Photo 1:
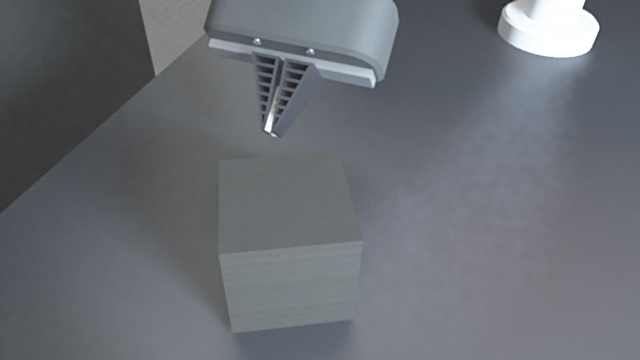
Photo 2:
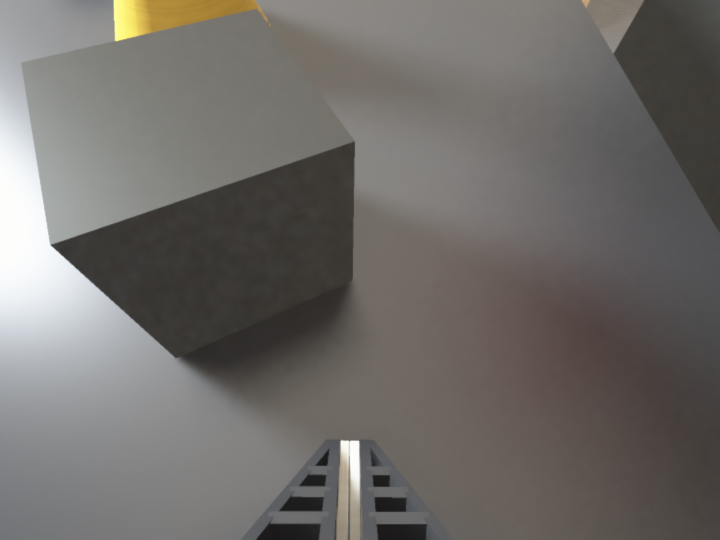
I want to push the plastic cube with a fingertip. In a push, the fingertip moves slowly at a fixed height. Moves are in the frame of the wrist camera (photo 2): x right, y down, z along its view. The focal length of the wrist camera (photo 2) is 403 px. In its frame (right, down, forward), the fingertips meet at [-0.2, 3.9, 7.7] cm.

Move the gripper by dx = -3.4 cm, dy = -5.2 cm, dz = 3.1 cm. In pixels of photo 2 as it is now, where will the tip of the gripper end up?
[226, 221]

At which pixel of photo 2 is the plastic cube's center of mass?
[214, 190]

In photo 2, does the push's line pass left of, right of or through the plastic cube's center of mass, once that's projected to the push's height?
Through it

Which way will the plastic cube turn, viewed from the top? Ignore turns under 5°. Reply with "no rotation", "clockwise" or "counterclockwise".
no rotation

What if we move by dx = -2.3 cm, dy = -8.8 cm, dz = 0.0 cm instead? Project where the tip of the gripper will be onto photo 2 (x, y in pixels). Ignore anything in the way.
[230, 14]

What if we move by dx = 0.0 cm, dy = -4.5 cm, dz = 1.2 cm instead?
[350, 242]

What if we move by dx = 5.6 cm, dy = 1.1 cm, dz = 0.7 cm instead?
[617, 509]

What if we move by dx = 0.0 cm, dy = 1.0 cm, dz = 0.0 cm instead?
[349, 528]

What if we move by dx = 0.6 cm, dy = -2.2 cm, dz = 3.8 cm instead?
[375, 328]
